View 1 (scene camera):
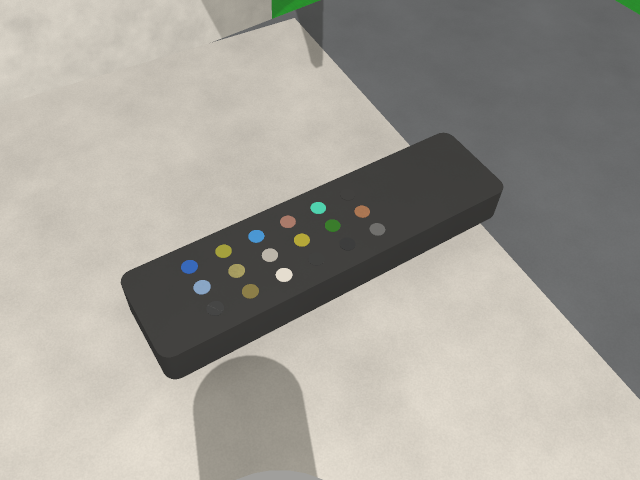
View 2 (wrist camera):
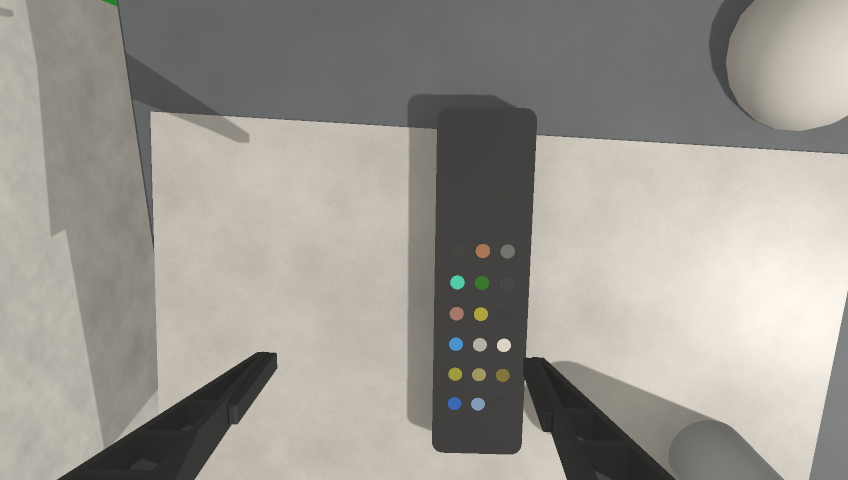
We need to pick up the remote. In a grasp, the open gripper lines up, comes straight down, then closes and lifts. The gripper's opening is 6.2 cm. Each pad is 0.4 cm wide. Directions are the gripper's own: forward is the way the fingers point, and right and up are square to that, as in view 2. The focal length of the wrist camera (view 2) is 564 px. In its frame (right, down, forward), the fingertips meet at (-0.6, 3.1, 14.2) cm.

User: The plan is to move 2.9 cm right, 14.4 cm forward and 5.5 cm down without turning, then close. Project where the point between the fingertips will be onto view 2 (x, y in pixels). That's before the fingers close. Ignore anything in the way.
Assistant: (475, 354)

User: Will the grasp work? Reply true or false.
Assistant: true

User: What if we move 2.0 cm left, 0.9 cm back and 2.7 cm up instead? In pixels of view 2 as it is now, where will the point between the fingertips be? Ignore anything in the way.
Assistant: (308, 263)

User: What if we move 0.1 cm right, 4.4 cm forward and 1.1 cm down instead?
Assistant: (413, 340)
